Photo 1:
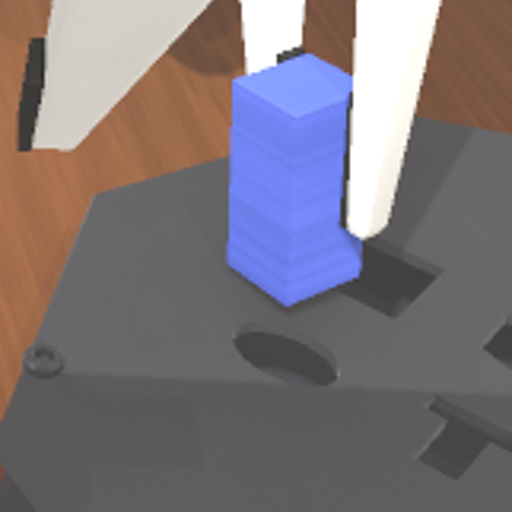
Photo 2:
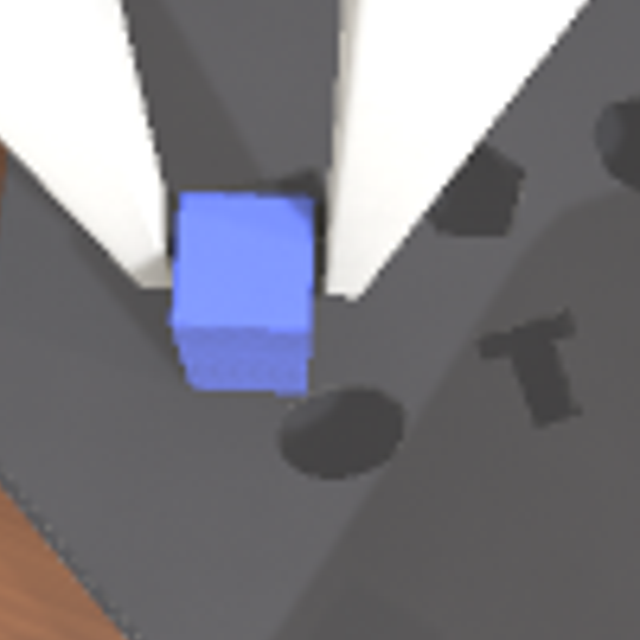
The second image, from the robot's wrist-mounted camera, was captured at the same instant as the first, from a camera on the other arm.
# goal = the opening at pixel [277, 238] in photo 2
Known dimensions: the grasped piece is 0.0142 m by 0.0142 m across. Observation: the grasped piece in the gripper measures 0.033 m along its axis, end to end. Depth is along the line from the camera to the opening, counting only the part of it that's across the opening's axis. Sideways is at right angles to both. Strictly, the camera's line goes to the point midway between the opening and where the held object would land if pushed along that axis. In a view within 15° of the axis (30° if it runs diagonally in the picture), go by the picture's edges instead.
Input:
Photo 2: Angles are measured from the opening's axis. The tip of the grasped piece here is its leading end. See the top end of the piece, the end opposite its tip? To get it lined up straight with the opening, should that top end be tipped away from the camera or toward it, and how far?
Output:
Away from the camera, 6 degrees.

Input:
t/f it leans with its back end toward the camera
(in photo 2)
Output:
true

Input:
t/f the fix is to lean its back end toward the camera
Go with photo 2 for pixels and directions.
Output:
false

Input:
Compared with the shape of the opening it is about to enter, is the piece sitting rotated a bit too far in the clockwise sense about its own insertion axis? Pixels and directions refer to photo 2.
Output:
Yes

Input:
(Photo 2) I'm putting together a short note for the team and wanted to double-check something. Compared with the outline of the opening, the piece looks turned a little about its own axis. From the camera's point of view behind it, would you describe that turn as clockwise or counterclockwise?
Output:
Clockwise

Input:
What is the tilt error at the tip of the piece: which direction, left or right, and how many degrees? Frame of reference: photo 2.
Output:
Right, 7°

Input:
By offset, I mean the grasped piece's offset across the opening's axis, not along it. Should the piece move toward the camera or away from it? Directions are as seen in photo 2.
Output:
away

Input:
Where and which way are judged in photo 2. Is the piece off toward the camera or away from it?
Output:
toward
